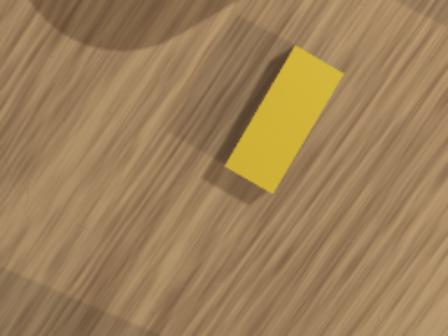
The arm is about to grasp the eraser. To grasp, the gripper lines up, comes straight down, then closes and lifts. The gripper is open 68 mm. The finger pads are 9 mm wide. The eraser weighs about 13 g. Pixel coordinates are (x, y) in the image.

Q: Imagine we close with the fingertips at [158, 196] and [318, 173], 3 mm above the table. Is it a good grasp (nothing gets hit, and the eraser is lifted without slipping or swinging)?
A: No
